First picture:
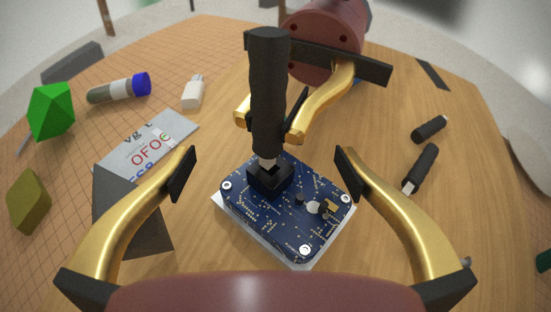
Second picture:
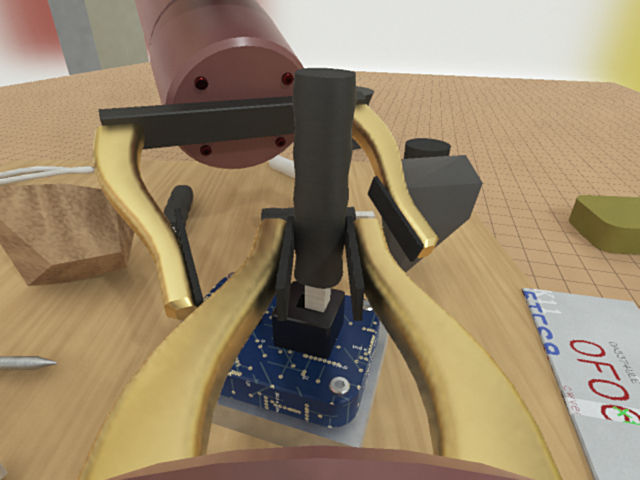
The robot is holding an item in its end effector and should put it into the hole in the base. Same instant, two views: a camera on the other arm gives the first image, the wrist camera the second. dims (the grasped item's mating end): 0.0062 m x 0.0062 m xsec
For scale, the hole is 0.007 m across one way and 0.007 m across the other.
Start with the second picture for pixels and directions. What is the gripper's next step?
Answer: Tilt the item's top 2 deg away from the camera, pivoting on its bottom. Move the item 2.5 mm left and 1.4 mm away from the camera. Then guide it straight in.

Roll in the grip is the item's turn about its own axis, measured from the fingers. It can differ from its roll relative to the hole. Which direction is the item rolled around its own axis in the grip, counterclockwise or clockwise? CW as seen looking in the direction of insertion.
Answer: Clockwise

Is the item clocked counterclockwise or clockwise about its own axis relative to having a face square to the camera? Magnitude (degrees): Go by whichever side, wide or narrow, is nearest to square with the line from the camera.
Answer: 17 deg clockwise

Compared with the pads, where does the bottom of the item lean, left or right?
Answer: Left
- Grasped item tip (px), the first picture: [267, 164]
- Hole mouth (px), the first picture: [270, 168]
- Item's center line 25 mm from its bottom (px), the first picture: [267, 127]
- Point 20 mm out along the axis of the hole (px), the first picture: [271, 141]
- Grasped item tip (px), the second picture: [317, 303]
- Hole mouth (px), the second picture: [309, 301]
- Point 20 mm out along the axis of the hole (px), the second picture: [309, 247]
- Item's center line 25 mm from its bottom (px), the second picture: [319, 236]
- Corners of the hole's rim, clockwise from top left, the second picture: [303, 293], [323, 297], [316, 311], [295, 306]
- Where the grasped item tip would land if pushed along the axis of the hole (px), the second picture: [317, 304]
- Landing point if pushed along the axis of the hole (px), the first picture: [267, 164]

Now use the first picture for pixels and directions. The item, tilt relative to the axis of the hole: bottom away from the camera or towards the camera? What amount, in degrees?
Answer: 3 deg towards

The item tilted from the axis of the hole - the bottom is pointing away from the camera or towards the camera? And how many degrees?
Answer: 3 deg towards
